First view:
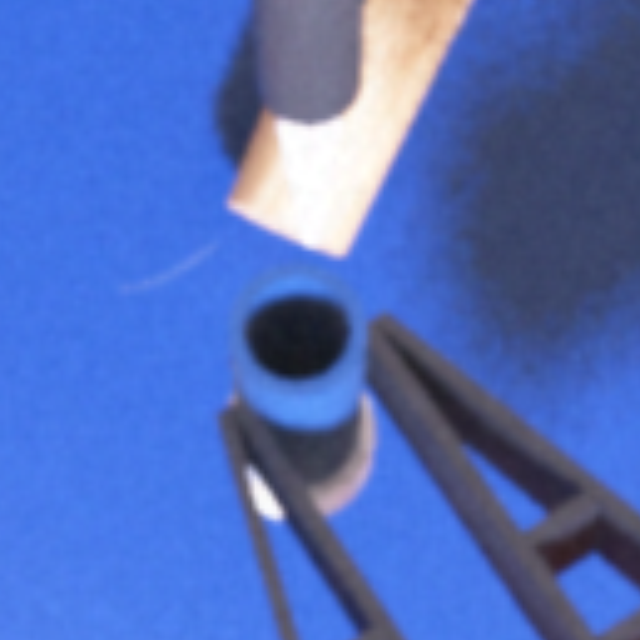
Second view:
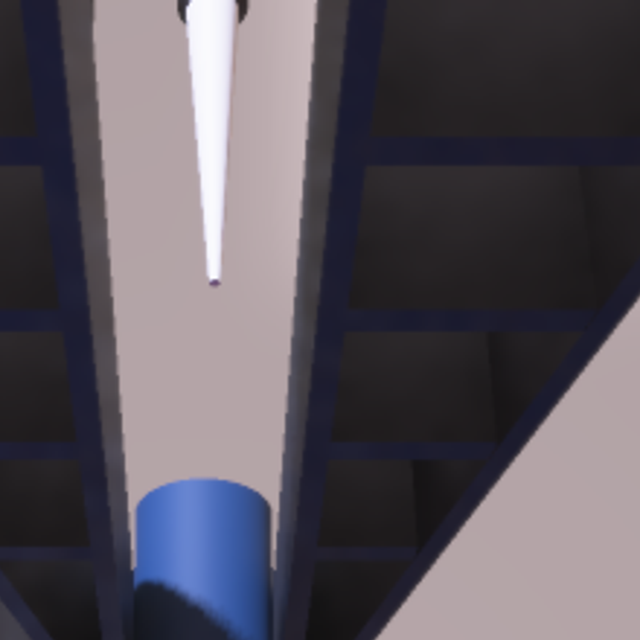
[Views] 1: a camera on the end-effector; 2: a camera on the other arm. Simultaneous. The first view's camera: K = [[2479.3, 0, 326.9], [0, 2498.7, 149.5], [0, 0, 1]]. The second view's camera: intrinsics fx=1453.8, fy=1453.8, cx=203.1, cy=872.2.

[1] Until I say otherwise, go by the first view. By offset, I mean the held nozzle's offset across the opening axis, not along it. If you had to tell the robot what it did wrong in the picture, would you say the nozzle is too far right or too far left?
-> I'd say it's too far right.

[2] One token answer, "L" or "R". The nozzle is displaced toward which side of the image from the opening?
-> R
